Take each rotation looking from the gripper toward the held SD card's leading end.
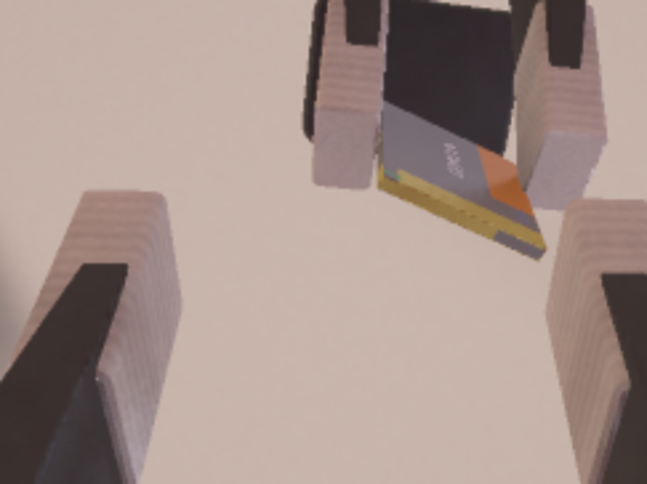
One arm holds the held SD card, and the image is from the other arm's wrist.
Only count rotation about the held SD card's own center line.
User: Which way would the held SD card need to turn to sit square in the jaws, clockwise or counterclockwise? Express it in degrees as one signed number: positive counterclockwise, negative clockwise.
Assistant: -19.5
